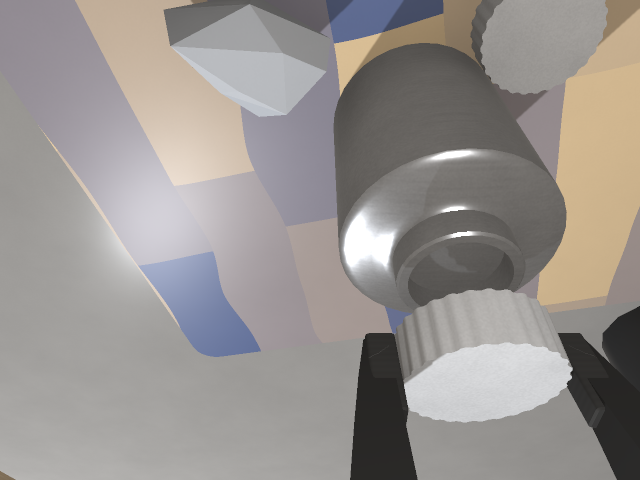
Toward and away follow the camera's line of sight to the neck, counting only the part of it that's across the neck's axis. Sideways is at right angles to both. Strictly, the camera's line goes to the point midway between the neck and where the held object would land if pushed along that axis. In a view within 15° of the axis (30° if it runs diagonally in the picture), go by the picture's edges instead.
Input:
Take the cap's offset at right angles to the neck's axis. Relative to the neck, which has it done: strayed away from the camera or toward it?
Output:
away
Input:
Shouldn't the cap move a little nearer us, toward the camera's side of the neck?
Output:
Yes
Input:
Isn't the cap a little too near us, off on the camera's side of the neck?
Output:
No
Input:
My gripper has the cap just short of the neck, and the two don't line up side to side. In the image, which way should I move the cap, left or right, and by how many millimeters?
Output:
Right, 2.0 mm
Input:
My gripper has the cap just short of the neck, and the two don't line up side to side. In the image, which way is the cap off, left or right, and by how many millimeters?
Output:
Left, 2.0 mm
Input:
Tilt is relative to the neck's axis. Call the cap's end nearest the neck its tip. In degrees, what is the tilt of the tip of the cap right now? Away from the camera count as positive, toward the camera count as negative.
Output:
-3.5°
